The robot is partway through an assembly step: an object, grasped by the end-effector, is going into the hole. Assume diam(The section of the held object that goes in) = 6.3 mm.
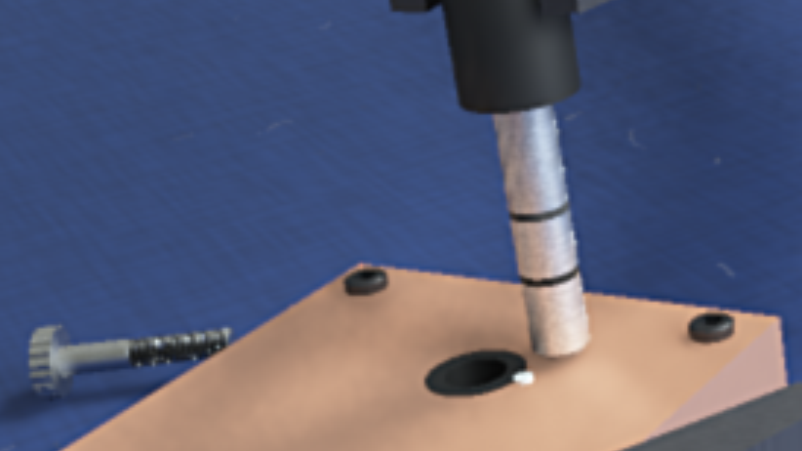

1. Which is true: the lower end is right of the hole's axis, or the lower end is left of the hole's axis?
Right
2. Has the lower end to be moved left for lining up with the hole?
Yes
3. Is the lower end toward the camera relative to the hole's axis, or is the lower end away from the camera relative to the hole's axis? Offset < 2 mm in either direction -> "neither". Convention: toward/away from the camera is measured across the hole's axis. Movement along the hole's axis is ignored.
neither
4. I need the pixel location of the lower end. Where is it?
[562, 350]
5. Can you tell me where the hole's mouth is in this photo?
[476, 373]
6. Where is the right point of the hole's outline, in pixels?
[507, 367]
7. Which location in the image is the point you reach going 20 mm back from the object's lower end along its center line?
[534, 181]
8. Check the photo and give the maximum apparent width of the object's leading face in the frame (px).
41
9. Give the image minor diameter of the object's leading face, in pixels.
17
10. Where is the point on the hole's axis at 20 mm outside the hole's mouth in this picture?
[449, 202]
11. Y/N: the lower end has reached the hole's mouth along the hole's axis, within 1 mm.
Yes
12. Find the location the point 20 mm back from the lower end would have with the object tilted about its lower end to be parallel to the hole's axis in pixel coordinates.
[537, 181]
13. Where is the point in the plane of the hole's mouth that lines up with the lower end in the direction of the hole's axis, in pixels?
[562, 352]
